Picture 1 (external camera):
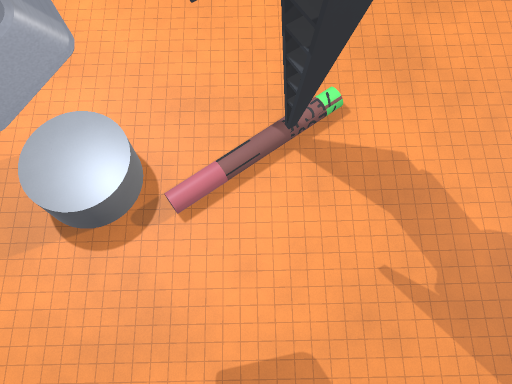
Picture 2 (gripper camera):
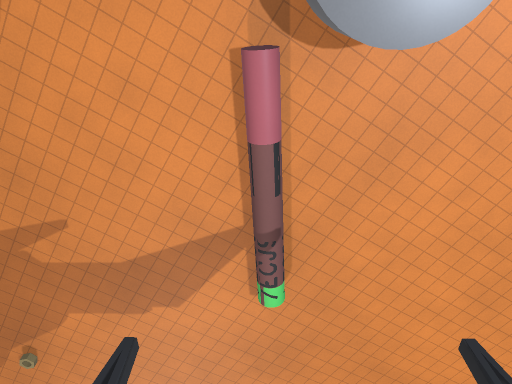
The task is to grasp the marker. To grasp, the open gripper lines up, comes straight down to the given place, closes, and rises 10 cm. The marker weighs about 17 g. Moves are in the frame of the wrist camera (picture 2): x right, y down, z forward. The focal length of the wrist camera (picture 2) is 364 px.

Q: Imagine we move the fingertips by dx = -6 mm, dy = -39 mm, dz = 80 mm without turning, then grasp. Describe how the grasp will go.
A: It slips out of the fingers as they lift.
